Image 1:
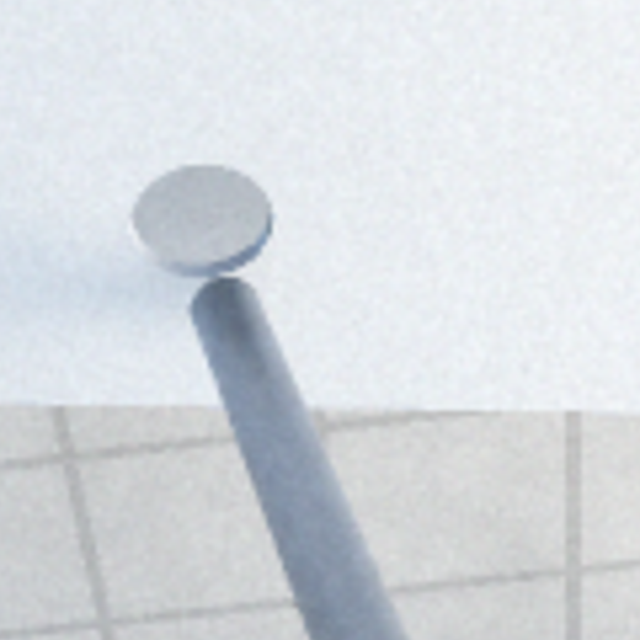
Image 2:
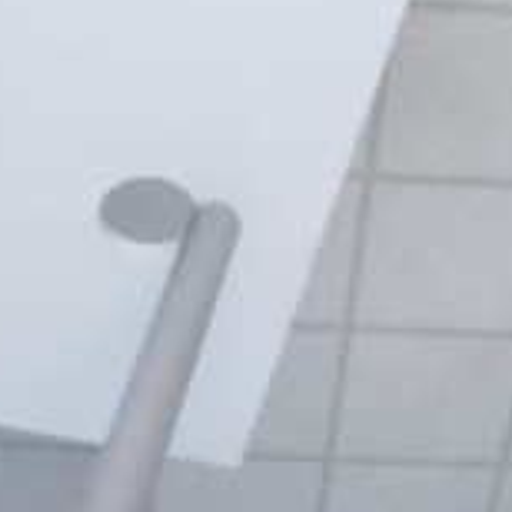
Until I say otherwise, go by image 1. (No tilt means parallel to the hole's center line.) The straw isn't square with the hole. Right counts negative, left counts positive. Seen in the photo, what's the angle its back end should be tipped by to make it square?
8°
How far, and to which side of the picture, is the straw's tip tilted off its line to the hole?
8° to the left
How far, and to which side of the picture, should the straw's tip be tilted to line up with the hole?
8° to the right
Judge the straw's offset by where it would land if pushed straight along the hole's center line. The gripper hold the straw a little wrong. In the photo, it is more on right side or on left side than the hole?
Right side
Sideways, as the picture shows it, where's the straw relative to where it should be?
Too far right
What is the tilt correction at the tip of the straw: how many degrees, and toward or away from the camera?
11° toward the camera
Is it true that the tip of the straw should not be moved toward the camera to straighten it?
No
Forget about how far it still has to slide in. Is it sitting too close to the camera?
No
